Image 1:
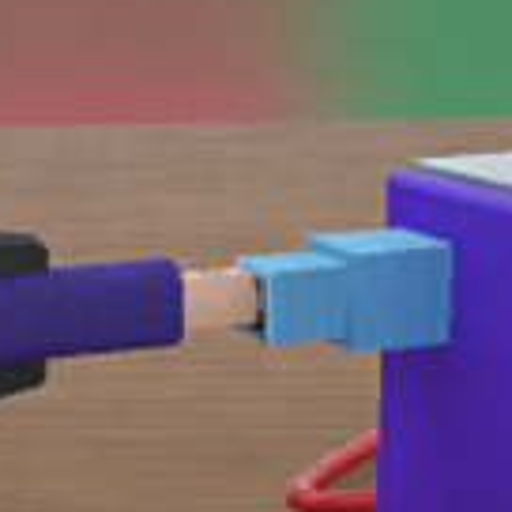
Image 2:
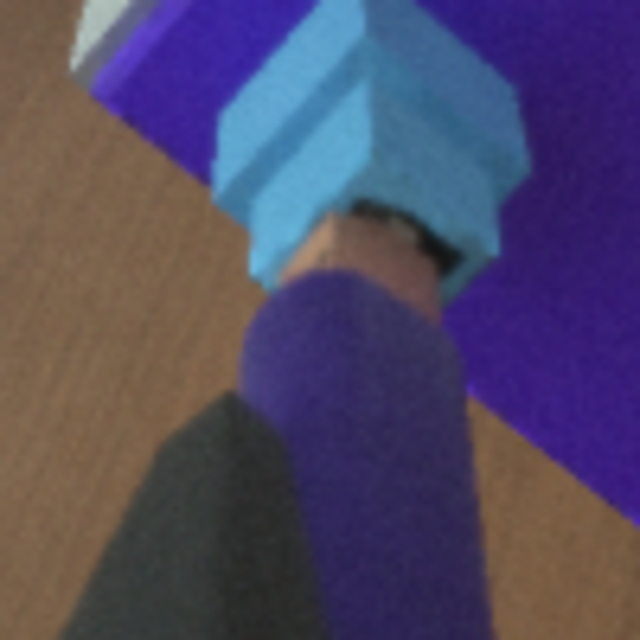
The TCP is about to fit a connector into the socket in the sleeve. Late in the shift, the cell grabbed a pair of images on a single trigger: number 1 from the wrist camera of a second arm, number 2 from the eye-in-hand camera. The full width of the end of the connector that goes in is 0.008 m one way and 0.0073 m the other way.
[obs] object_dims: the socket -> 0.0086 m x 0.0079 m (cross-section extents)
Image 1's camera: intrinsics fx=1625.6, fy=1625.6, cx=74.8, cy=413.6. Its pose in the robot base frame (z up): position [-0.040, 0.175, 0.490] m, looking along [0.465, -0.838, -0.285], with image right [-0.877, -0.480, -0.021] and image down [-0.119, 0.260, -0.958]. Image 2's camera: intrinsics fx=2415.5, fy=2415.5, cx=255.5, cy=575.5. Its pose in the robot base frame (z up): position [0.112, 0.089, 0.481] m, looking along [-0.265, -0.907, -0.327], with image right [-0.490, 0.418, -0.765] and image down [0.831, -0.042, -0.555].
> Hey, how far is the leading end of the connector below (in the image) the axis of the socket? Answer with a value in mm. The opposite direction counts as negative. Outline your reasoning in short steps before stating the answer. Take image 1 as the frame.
Tip at (246, 293), socket at (251, 301)
Gap along the axis ≈ 0.1 mm
Pushed straight in, it lands at (247, 293)
Its miss has a component of 8.1 px toward the top of the picture
Scale that way ≈ 6.69 px/mm
Offset = 8.1 / 6.69 = 1.2 mm
Final answer: -1.2
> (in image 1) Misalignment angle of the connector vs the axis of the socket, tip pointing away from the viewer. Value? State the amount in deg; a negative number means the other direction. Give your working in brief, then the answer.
If it were straight, the connector would be seen about 66° from end-on
It's seen about 66° from end-on
Its back end leans 66 - 66 = 0°
Final answer: 0
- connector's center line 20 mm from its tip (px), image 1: (122, 306)
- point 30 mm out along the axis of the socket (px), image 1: (61, 320)
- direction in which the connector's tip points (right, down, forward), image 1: [0.94, -0.11, 0.31]
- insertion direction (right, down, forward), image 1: [0.94, -0.11, 0.31]
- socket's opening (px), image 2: (375, 267)
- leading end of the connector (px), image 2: (350, 274)
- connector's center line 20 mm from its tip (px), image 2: (355, 423)
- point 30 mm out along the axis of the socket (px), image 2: (388, 504)
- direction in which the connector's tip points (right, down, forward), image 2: [0.02, -0.53, 0.85]
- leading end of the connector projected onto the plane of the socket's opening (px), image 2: (350, 273)
